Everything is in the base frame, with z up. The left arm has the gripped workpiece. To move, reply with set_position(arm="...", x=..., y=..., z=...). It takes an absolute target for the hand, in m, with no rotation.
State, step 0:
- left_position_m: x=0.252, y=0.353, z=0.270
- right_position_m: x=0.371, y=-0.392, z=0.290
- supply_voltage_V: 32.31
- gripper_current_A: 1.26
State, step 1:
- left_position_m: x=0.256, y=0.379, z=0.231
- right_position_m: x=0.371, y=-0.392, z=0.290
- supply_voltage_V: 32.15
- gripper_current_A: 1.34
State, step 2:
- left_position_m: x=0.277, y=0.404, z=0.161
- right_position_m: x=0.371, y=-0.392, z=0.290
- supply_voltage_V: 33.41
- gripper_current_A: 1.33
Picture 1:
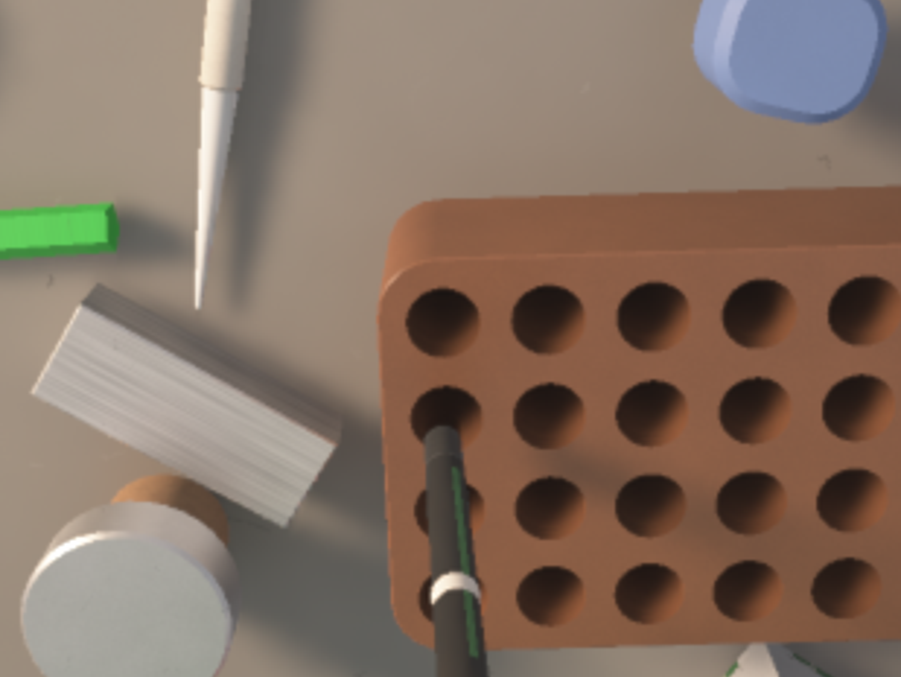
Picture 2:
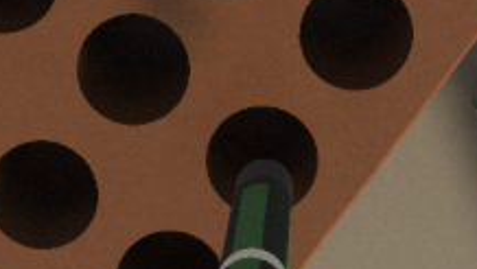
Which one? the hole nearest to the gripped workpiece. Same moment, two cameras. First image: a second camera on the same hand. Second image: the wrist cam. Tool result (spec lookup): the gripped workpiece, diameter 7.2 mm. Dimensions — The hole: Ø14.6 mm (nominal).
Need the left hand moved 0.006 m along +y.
set_position(arm="left", x=0.277, y=0.410, z=0.161)
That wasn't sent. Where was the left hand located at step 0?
x=0.252, y=0.353, z=0.270
